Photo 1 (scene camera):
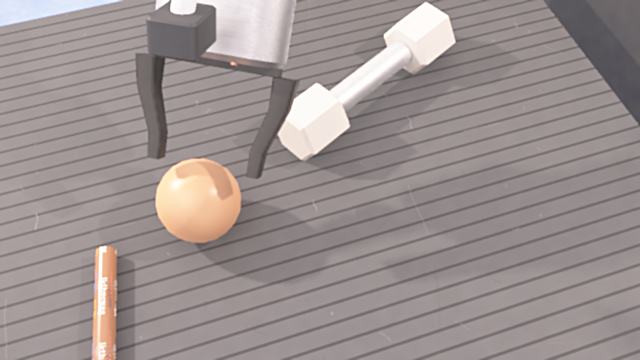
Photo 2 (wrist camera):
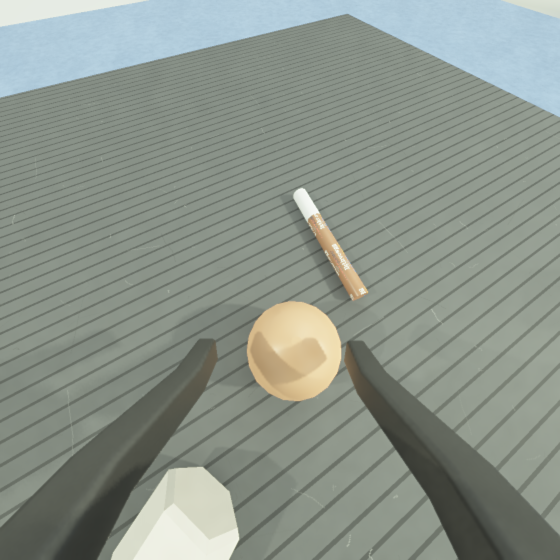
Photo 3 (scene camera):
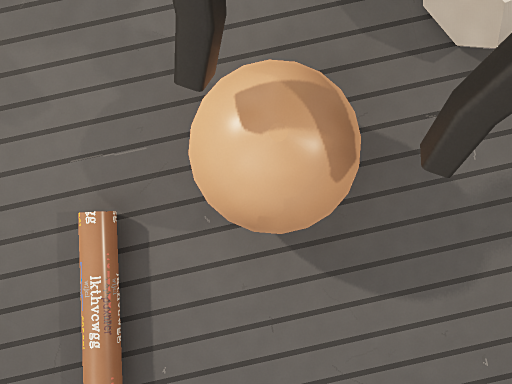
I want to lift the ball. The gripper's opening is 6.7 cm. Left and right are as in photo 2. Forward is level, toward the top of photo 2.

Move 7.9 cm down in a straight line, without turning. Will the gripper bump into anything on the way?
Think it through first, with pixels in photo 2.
Path of the gripper's tip: (280, 351) to (280, 358)
Height above the table: 7.5 cm to -0.4 cm
After 1.8 cm, a finger hits the ball at (335, 362).
Answer: Yes
